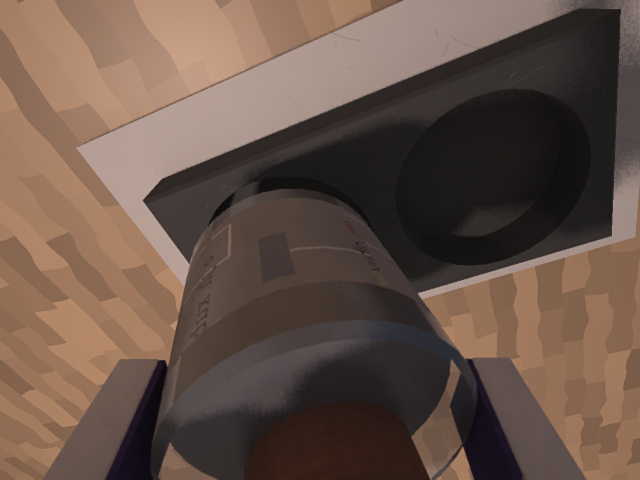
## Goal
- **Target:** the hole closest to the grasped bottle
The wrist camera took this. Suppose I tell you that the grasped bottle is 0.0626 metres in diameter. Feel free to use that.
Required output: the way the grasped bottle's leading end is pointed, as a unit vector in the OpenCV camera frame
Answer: [-0.21, -0.46, 0.86]
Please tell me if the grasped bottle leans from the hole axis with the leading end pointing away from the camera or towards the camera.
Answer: away
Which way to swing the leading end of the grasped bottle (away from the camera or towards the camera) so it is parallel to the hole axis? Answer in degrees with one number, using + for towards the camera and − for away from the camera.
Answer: 6
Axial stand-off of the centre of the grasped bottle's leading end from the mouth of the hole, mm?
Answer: 18 mm
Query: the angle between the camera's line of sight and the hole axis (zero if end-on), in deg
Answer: 35°
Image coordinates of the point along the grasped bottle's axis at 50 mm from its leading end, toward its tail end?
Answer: [316, 400]
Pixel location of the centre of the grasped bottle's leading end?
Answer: [288, 275]
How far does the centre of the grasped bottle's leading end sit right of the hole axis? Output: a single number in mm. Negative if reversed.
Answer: -1
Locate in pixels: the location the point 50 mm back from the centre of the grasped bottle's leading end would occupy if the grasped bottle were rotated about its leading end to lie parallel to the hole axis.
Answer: [272, 415]
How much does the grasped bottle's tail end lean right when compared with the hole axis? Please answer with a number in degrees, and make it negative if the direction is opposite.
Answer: 10
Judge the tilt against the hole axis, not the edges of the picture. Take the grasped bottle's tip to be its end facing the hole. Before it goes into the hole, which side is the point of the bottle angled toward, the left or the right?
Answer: It's angled toward the left.
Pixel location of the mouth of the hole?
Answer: [291, 256]
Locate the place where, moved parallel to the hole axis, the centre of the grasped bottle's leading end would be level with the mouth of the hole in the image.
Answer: [291, 245]
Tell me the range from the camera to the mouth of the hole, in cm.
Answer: 14.2 cm
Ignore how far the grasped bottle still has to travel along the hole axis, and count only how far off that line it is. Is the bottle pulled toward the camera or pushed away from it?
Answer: pulled
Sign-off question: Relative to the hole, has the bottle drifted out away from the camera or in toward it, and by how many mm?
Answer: In toward the camera, 5 mm
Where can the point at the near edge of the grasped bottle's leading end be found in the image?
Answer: [294, 192]
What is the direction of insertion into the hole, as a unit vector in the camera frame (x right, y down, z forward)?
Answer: [-0.01, -0.54, 0.84]
